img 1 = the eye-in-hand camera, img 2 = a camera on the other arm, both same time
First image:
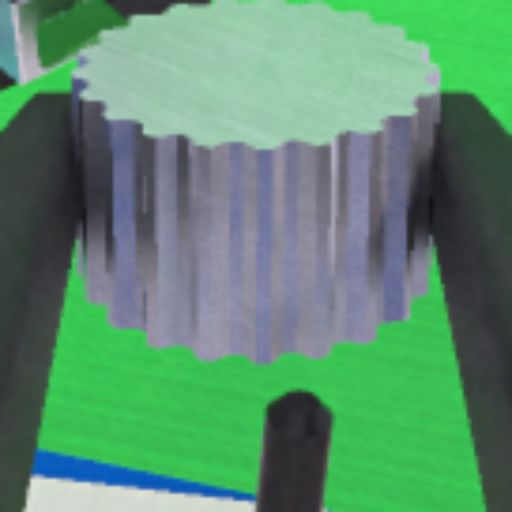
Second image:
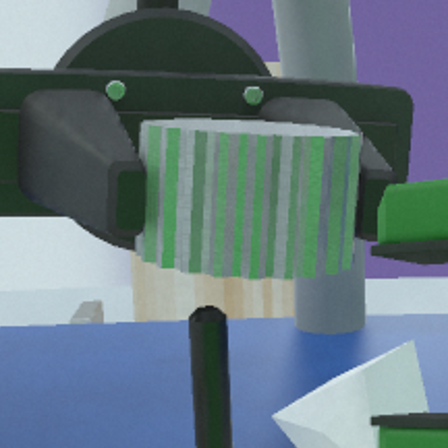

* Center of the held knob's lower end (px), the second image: (244, 256)
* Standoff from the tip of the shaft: 10 mm
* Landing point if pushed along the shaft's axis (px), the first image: (245, 349)
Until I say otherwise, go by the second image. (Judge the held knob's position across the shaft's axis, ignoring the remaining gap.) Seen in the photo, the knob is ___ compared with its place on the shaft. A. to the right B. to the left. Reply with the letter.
A
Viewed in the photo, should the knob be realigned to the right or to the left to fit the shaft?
Left
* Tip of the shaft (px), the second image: (207, 308)
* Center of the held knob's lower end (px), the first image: (254, 260)
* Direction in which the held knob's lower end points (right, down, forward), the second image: [-0.06, 0.95, 0.30]
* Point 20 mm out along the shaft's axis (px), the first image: (322, 220)
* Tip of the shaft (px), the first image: (301, 401)
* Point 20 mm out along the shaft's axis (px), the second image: (202, 194)
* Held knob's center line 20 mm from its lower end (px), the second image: (251, 135)
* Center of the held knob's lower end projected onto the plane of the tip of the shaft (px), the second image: (246, 317)
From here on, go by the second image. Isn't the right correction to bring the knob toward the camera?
No
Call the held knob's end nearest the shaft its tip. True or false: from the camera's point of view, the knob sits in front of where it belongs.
True
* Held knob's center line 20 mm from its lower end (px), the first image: (255, 79)
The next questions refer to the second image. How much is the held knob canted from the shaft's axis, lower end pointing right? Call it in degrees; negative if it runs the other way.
-5
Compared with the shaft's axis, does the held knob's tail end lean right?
Yes
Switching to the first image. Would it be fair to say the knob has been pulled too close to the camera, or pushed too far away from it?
pushed
